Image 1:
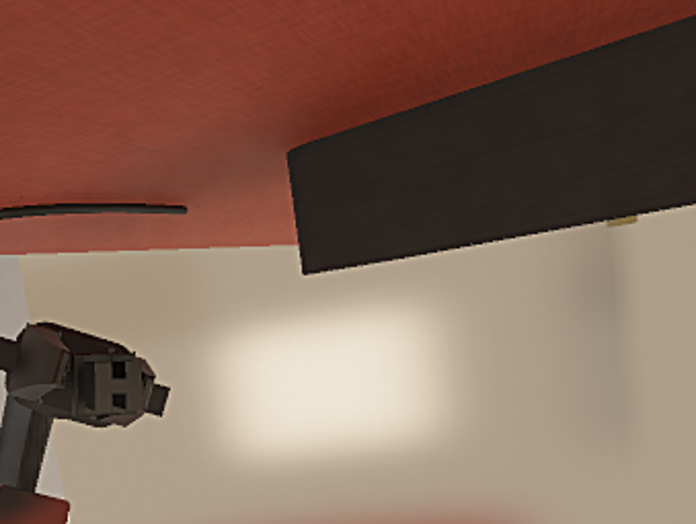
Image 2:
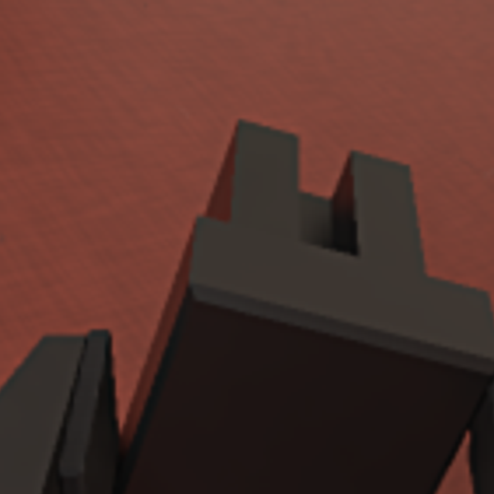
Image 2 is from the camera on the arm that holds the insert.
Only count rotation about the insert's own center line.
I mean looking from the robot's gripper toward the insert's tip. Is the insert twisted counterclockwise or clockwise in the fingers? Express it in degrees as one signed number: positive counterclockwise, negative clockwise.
-18
